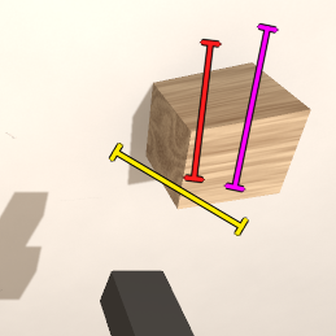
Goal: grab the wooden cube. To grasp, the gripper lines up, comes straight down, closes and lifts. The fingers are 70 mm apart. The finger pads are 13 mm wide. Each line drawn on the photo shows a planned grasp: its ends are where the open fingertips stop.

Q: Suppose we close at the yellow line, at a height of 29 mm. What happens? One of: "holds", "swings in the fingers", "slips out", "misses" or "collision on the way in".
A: slips out
